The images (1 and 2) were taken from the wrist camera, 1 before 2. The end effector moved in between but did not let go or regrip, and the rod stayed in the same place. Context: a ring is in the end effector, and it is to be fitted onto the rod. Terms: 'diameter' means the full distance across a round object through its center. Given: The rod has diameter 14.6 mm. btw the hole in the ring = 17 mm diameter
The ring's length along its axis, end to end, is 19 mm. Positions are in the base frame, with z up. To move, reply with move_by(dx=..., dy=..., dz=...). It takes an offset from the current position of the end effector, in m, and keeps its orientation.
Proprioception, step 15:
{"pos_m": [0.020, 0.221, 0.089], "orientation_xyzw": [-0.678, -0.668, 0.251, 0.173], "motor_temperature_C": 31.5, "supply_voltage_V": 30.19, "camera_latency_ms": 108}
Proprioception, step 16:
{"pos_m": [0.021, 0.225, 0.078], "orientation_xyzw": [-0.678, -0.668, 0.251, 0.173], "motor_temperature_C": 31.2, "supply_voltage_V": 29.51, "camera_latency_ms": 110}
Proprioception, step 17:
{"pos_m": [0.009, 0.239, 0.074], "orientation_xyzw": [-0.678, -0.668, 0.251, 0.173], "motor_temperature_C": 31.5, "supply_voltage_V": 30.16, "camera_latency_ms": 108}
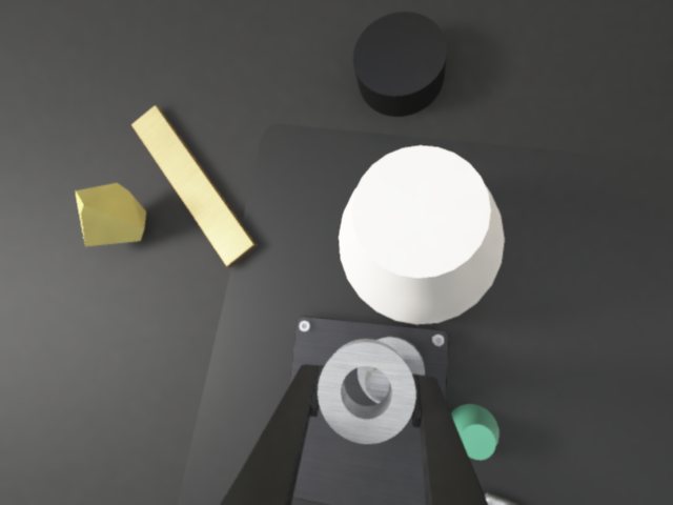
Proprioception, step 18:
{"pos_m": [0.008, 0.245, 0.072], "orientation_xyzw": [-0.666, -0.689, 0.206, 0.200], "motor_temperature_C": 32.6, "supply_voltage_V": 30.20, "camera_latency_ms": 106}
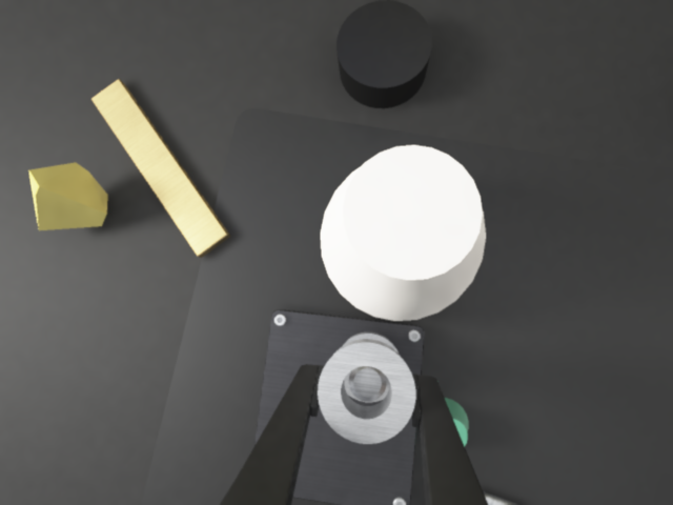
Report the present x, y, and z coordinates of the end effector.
[0.008, 0.245, 0.072]

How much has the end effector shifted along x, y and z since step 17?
[-0.001, 0.006, -0.002]

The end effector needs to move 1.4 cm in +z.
move_by(dx=0.000, dy=0.000, dz=0.014)
